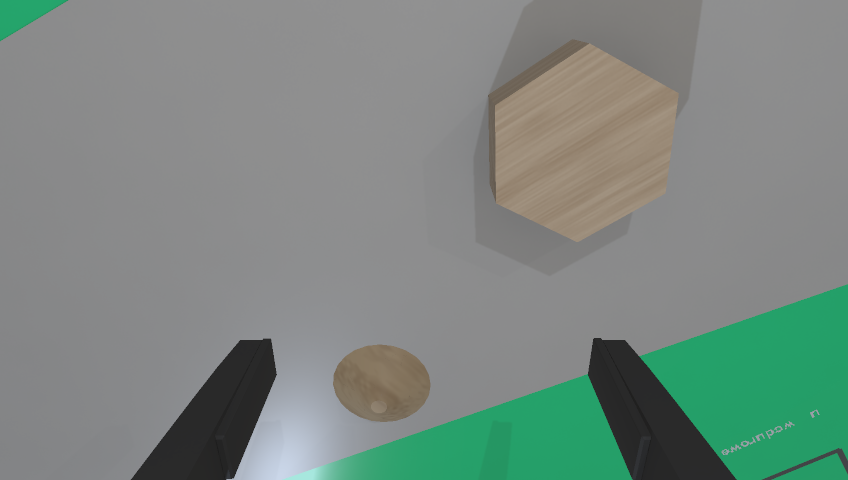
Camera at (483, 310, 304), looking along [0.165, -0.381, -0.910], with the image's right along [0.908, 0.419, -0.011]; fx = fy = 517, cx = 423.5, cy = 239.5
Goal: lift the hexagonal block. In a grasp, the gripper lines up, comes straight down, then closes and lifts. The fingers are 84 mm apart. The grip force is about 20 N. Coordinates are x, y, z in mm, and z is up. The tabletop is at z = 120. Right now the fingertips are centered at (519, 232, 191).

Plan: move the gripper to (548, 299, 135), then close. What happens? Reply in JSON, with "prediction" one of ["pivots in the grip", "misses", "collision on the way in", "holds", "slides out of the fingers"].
{"prediction": "holds"}

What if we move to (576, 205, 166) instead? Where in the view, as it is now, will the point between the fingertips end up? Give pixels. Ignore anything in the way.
(545, 426)

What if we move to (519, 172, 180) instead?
(354, 469)

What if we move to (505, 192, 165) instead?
(342, 381)

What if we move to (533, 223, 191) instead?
(463, 397)
